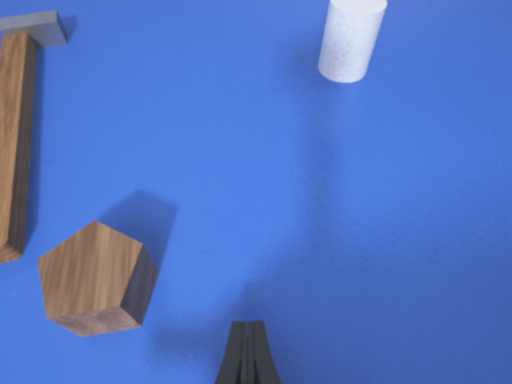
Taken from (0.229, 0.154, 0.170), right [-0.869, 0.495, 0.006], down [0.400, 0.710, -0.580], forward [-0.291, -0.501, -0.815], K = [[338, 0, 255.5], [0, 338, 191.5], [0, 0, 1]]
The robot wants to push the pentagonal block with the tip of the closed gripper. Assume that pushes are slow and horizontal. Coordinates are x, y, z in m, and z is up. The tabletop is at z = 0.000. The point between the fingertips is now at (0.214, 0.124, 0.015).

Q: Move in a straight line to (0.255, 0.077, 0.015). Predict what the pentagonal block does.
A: It slides along with almost no turn.

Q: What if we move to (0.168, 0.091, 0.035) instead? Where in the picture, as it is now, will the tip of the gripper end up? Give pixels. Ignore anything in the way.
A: (301, 212)
